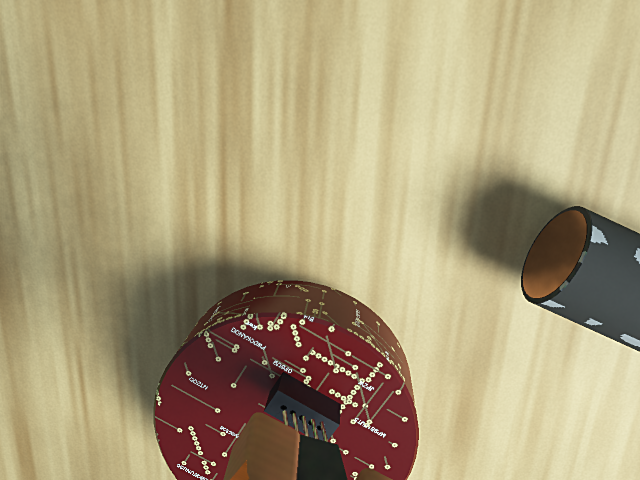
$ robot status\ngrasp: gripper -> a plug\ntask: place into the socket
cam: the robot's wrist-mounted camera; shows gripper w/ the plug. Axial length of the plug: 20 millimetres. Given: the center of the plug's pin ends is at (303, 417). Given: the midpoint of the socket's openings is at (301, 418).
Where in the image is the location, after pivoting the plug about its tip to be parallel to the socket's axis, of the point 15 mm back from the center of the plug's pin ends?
(294, 464)
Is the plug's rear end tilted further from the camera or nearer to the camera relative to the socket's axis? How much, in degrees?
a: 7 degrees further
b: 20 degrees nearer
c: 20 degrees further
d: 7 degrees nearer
a
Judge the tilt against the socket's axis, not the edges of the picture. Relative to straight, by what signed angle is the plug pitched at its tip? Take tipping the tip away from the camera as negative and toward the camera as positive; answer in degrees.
+7°
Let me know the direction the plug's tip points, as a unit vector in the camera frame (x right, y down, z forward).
[-0.18, -0.44, 0.88]
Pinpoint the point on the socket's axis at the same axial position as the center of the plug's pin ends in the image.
(299, 427)
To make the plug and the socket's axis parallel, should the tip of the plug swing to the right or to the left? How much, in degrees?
right, 17 degrees
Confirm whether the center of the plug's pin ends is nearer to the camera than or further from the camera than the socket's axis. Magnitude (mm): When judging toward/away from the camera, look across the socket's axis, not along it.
nearer, 3 mm
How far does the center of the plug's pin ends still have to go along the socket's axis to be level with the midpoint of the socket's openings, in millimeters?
3 mm
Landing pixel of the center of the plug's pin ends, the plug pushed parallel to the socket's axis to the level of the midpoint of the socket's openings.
(304, 408)
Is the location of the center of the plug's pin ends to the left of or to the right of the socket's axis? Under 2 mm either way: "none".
none
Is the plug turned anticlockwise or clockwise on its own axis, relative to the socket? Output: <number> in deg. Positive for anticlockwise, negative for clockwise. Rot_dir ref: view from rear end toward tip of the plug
1
